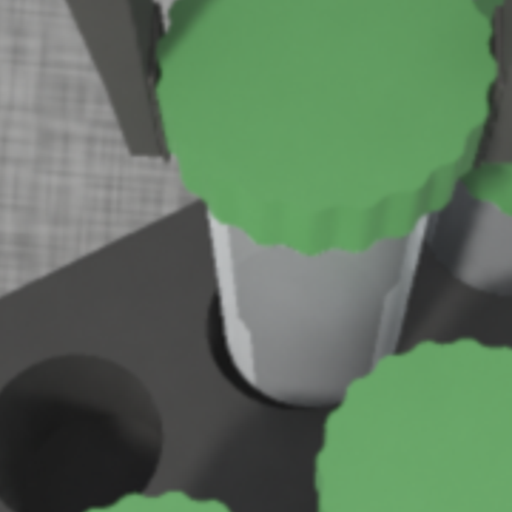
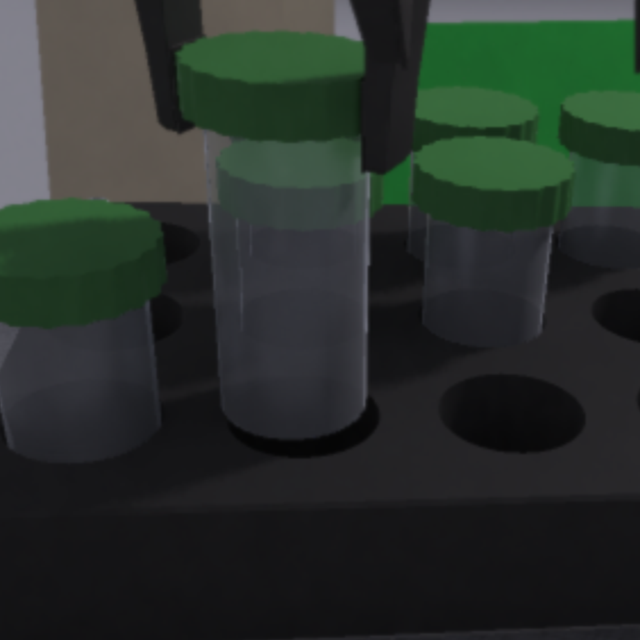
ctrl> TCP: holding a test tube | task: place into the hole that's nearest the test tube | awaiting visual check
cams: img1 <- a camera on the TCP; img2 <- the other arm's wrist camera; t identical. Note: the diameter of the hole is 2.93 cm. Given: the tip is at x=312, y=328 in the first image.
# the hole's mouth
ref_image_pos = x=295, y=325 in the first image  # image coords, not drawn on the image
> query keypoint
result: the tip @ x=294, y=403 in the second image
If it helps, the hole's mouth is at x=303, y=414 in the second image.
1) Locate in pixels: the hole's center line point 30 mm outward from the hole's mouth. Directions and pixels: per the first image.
x=296, y=233
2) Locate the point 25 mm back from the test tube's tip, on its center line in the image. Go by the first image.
x=315, y=254
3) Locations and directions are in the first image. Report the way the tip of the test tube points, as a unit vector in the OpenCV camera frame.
[0.03, 0.27, 0.96]
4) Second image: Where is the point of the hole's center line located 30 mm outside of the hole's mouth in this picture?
x=301, y=272
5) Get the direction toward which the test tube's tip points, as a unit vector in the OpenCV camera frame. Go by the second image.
[-0.06, 0.86, 0.52]
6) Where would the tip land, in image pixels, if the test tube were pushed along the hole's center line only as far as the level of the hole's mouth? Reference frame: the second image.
x=294, y=408
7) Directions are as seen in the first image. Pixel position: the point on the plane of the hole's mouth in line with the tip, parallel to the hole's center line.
x=311, y=331
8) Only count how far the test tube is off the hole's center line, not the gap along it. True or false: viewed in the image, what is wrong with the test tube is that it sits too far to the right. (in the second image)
False
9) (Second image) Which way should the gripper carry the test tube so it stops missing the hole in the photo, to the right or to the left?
It should carry it to the right.
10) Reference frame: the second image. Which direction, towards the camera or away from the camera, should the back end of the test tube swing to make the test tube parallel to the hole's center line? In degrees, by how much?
0 deg
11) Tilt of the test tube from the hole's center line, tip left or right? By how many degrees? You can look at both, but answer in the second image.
0 deg
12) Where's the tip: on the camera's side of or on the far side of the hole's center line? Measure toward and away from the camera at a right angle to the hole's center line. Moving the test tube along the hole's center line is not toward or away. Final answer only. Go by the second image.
far side
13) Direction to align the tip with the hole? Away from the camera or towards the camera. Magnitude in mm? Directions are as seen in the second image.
2 mm towards
